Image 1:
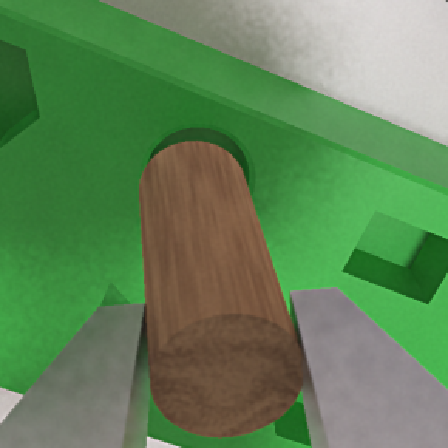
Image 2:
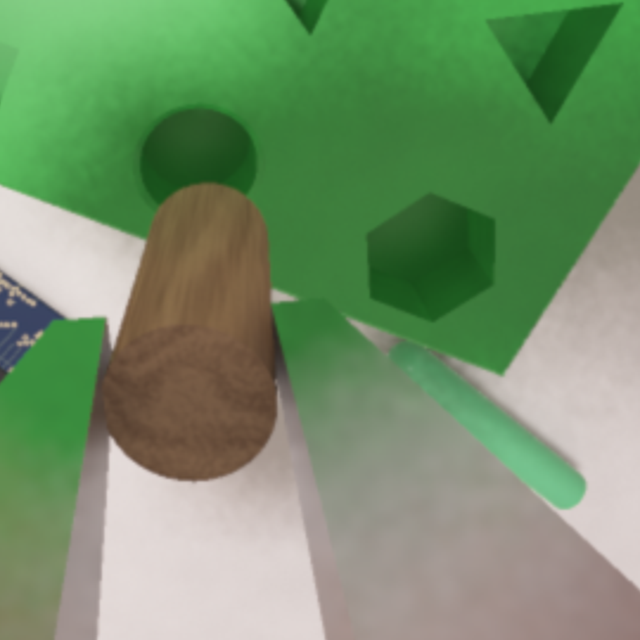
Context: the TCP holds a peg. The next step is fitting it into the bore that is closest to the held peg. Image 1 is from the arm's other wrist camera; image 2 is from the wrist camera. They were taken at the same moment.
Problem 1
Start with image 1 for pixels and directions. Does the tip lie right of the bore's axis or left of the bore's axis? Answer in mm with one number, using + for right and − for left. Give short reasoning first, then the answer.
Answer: Tip at [192, 190], bore at [197, 178]
Gap along the axis ≈ 19.6 mm
Pushed straight in, it lands at [192, 153]
Its miss has a component of 4.8 px left
Scale that way ≈ 4.85 px/mm
Offset = 4.8 / 4.85 = 1.0 mm
Answer: -1.0
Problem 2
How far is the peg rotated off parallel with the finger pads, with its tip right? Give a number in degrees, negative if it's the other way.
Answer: -5
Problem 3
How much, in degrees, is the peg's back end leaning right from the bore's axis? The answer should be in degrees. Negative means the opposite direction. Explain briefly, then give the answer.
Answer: Tip at [192, 190]
50 mm back along its center line: [226, 367]
If it were straight, that would be at [191, 343]
The difference has a component of 35.0 px right
At about 7.95 px/mm, that's 35.0 / 7.95 = 4.4 mm
Its back end leans asin(4.4 / 50) = 5° that way, so its tip points left
Answer: +5
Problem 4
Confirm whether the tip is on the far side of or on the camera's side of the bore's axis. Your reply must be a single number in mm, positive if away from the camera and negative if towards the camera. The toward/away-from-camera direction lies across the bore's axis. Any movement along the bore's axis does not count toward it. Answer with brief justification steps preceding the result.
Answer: Image 1: tip at [192, 190], bore at [197, 178]
Image 2: tip at [208, 240], bore at [198, 167]
Let g be the gap along the axis, d the offset away from image 1's camera, and s the offset to the right in image 1
s ≈ -1.0 mm
In image 1 it looks 2.0 mm out along the axis: 0.37 g + 0.93 d + 0.01 s = 2.0
In image 2 it looks 12.1 mm out along the axis: 0.35 g - 0.93 d - 0.1 s = 12.1
Solving: g = 19.5 mm, d = -5.6 mm
Answer: -5.6
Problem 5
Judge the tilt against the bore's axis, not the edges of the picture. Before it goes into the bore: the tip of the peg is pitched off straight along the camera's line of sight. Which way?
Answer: Toward the lens
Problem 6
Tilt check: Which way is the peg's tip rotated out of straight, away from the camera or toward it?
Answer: The tip is rotated 4° toward the camera.
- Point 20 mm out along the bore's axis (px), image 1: [197, 219]
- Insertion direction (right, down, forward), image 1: [-0.01, -0.38, 0.93]
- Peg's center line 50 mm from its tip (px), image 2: [189, 395]
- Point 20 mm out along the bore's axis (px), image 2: [203, 209]
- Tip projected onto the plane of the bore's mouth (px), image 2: [203, 195]
